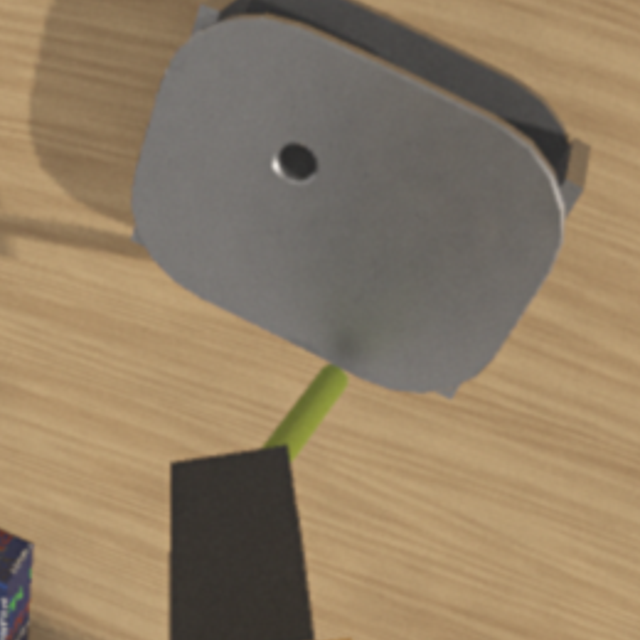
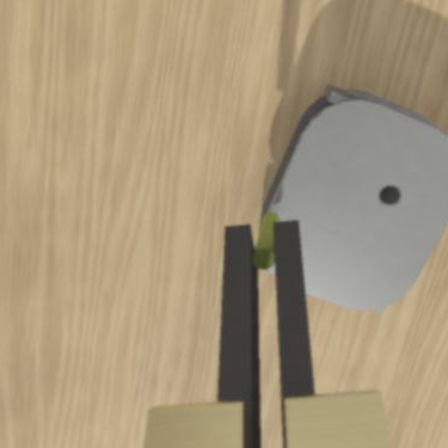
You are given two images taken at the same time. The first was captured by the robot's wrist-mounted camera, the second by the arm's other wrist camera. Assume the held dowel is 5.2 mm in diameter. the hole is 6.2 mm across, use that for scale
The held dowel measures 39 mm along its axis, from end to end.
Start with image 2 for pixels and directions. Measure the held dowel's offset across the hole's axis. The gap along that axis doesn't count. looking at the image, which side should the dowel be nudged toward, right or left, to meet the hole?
right
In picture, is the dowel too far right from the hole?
No
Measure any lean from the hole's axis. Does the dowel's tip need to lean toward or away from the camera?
It needs to lean toward the camera.
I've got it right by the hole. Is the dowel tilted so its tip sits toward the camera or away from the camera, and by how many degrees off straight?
Tip away from the camera, 9°
